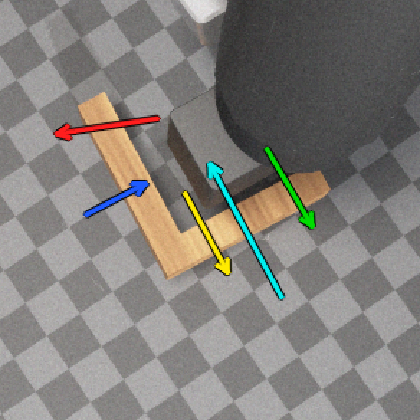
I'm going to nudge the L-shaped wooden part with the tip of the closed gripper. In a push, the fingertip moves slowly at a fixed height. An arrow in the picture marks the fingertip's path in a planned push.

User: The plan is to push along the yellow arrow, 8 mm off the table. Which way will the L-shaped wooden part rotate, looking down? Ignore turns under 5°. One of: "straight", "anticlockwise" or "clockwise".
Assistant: straight
